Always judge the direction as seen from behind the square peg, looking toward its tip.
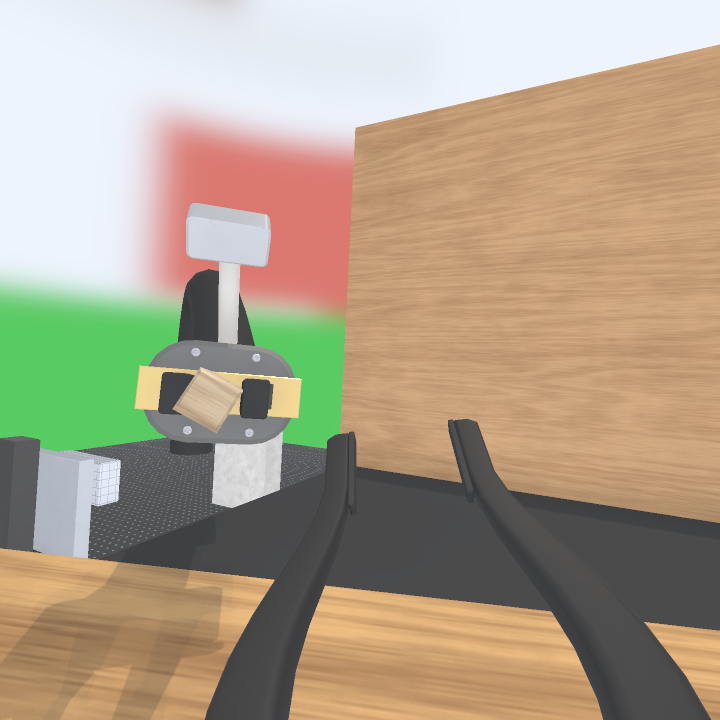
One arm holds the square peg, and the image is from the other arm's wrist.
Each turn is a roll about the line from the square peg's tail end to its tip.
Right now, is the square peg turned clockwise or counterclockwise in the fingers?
counterclockwise

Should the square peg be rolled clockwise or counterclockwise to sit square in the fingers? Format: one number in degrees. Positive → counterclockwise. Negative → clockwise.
-26
